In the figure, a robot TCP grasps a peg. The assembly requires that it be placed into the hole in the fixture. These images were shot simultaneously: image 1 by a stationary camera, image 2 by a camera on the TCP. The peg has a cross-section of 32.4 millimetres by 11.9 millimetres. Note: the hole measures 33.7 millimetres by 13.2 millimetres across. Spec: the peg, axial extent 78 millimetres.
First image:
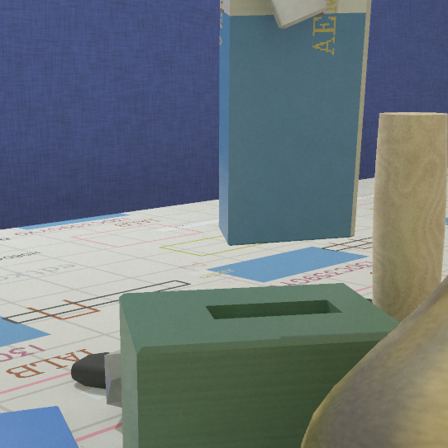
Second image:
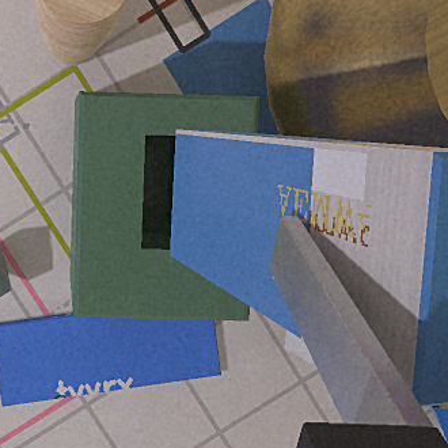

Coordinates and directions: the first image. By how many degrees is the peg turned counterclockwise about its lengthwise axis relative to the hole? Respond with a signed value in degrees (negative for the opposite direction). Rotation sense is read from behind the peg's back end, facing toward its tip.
0.0
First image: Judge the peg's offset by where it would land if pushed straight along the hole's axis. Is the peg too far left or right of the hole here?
right
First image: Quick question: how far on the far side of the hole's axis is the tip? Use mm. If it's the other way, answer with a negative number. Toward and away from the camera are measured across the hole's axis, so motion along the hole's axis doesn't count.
-2
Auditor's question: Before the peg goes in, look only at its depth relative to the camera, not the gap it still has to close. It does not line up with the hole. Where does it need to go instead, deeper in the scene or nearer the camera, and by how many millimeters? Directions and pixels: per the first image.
Deeper in the scene, 2 mm
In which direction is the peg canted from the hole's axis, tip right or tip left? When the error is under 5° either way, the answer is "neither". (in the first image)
neither
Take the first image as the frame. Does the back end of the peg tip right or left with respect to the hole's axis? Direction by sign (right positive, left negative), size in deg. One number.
1.2
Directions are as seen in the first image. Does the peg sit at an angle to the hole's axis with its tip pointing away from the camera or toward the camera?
Away
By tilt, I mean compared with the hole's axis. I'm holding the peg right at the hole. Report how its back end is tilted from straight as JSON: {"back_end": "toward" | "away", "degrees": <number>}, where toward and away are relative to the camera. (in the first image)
{"back_end": "toward", "degrees": 11.9}
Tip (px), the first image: [285, 233]
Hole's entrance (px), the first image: [272, 309]
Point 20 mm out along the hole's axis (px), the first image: [273, 234]
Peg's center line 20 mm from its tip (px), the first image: [288, 158]
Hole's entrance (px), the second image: [165, 192]
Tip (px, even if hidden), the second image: [193, 192]
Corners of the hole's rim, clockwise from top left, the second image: [145, 134], [190, 136], [185, 250], [141, 248]
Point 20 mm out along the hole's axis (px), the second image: [180, 201]
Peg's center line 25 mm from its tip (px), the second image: [243, 209]
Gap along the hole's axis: 21 mm
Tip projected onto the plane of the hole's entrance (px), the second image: [176, 185]
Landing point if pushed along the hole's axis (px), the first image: [284, 311]
